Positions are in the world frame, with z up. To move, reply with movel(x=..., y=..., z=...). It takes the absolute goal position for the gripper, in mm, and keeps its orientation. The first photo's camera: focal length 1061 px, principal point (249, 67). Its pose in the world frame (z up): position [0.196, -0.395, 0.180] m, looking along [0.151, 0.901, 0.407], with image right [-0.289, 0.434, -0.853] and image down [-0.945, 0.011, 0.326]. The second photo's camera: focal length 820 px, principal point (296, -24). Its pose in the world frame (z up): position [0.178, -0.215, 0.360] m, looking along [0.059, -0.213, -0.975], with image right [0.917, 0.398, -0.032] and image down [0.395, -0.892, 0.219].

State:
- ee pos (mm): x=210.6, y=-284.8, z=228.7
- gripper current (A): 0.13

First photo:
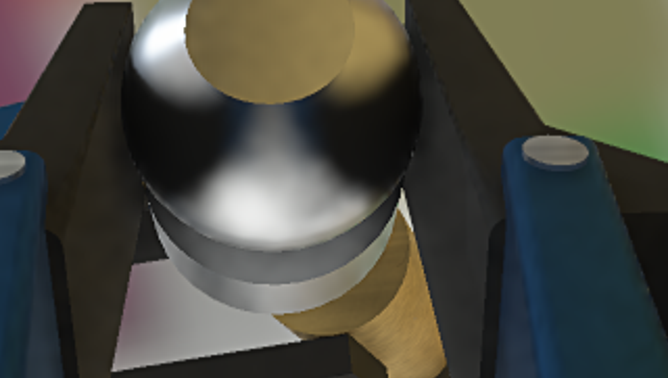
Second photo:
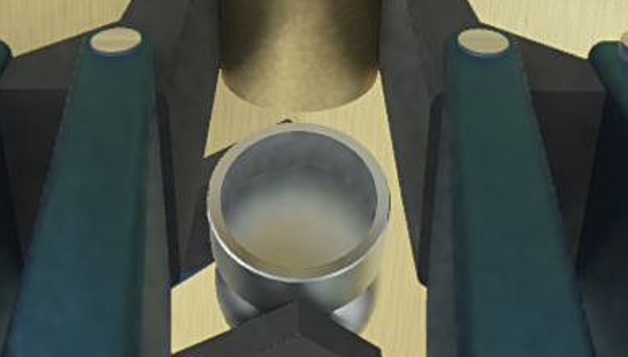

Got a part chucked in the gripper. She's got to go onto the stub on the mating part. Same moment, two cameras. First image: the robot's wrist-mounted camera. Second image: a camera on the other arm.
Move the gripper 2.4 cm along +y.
movel(x=210.6, y=-260.8, z=228.7)
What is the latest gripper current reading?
0.13 A
